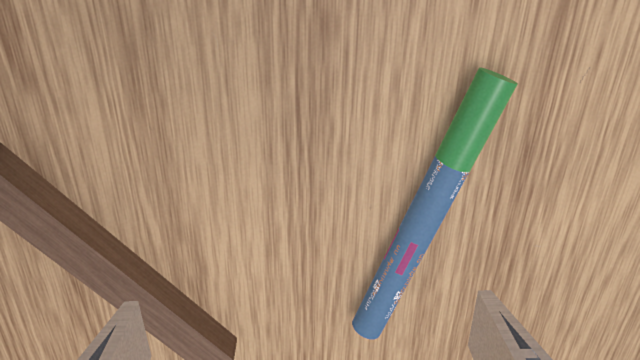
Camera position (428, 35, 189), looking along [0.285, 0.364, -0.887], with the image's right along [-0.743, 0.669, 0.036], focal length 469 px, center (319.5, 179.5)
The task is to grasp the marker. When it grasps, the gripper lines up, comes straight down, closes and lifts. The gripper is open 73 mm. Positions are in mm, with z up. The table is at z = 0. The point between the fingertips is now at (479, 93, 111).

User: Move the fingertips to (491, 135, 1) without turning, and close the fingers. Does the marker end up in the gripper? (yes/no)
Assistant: no

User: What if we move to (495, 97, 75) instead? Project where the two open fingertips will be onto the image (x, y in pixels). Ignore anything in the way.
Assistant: (157, 277) and (398, 270)

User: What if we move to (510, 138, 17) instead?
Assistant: (242, 263) and (402, 259)

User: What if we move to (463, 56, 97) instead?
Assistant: (68, 149) and (418, 142)

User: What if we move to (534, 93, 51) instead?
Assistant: (97, 285) and (296, 279)

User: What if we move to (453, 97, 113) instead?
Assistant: (240, 284) and (594, 273)
